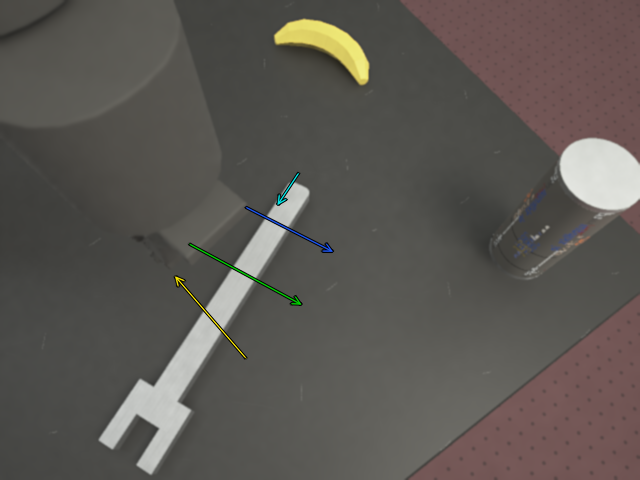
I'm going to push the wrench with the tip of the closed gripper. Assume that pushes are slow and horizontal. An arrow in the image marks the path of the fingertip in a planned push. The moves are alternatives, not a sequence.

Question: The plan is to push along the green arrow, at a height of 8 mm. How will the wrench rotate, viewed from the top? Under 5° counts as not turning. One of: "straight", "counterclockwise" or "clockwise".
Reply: clockwise

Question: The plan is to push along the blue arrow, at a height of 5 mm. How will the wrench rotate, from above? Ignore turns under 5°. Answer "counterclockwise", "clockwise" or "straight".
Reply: clockwise

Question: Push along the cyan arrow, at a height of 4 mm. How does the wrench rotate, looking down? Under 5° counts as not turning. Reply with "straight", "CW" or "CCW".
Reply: straight
